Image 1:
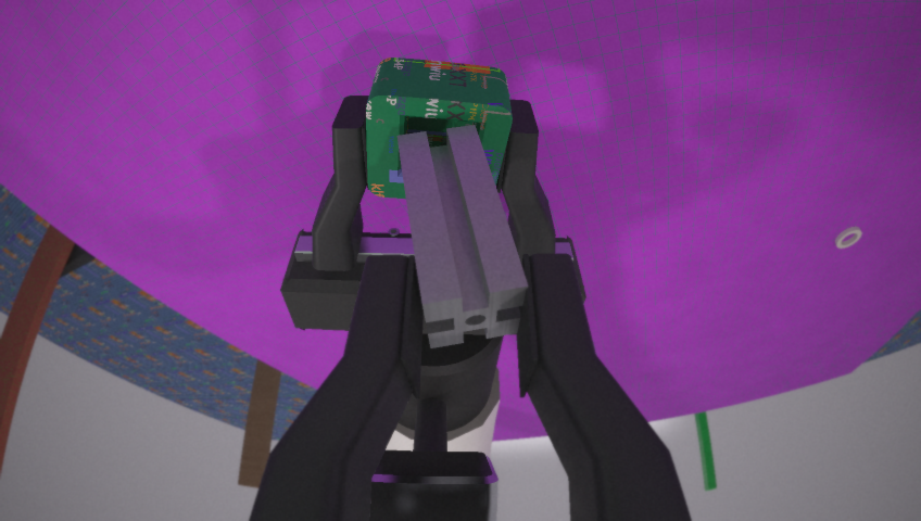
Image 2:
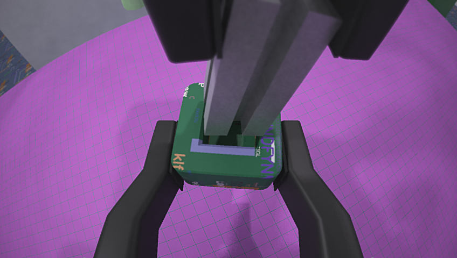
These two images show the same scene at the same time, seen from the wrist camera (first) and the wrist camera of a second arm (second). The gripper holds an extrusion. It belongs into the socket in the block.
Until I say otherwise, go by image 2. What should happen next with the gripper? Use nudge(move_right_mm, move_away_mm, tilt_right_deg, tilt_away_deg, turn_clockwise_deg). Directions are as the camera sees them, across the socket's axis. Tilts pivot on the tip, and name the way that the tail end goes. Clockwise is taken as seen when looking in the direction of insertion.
nudge(0.1, -1.1, -11, 0, 8)
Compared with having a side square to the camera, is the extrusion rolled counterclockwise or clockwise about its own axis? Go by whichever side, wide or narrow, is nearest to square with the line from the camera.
counterclockwise
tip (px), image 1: [438, 158]
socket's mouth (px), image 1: [439, 150]
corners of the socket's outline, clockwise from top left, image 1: [404, 118], [481, 125], [470, 180], [401, 174]
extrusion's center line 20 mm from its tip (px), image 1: [450, 213]
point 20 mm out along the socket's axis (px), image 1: [436, 203]
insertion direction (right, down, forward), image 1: [0.00, -0.81, 0.59]
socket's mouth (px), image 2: [232, 119]
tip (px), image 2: [232, 109]
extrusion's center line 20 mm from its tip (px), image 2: [245, 73]
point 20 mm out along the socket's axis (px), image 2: [232, 85]
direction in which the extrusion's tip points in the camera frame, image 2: [-0.18, 0.44, 0.88]
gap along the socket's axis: 4.7 mm
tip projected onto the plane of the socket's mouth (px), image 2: [232, 116]
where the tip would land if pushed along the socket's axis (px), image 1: [438, 147]
